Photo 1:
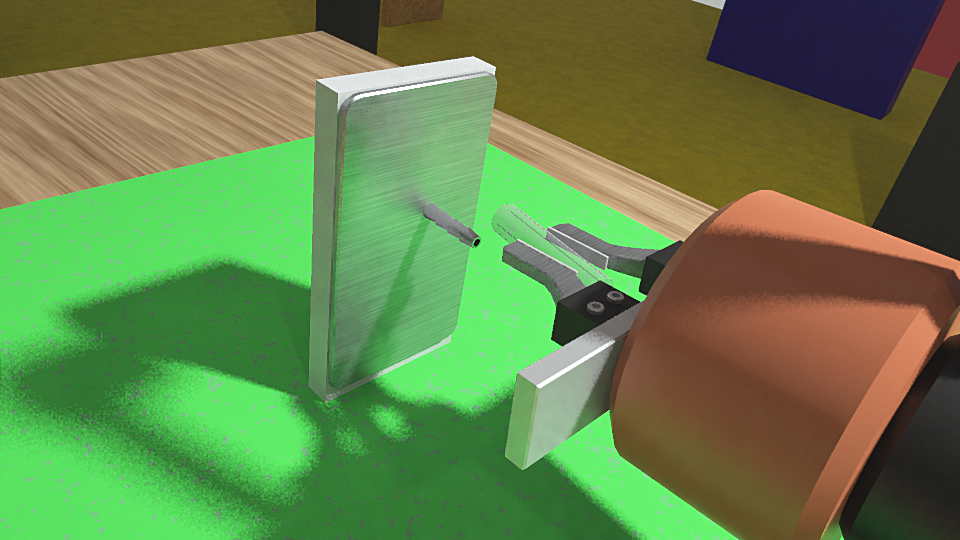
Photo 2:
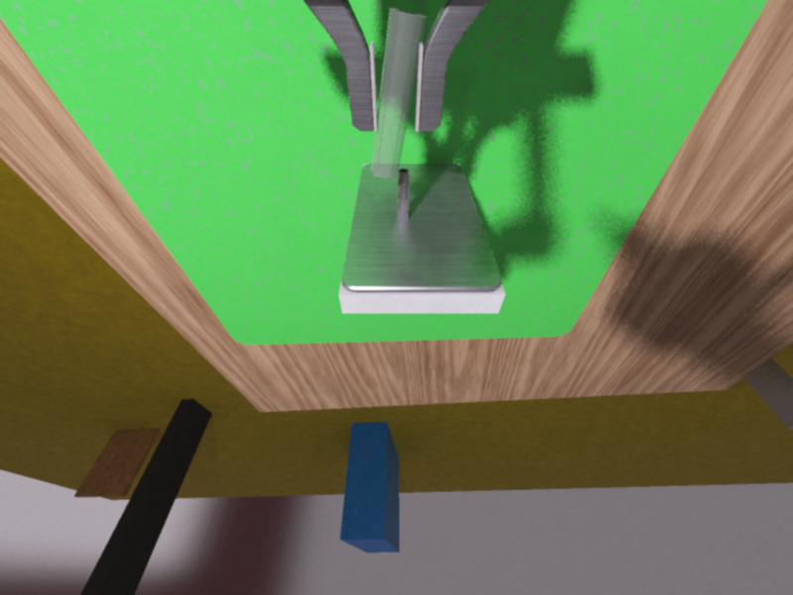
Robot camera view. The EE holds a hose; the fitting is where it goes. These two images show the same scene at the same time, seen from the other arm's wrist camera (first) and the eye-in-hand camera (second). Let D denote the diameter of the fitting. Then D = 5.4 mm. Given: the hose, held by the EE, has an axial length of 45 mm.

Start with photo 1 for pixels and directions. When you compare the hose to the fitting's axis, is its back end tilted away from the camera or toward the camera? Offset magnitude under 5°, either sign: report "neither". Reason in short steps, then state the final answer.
Leading end at (504, 217)
30 mm back along its center line: (564, 266)
If it were straight, that would be at (576, 263)
The difference has a component of 7.3 px toward the camera
At about 1.58 px/mm, that's 7.3 / 1.58 = 4.6 mm
Its back end leans asin(4.6 / 30) = 9° that way, so its leading end points away from the camera
Answer: Toward
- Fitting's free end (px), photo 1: (476, 242)
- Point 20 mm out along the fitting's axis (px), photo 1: (522, 273)
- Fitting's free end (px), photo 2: (403, 170)
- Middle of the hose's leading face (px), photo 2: (384, 172)
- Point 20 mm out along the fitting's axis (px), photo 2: (404, 115)
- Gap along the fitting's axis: 2.9 mm
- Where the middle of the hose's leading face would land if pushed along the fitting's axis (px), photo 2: (384, 180)
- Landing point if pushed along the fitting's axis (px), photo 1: (497, 213)

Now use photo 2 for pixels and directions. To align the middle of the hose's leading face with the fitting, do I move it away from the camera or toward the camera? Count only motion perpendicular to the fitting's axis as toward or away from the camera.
Away

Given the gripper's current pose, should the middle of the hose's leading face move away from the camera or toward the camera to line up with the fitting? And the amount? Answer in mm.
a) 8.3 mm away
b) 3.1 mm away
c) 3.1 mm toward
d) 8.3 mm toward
a
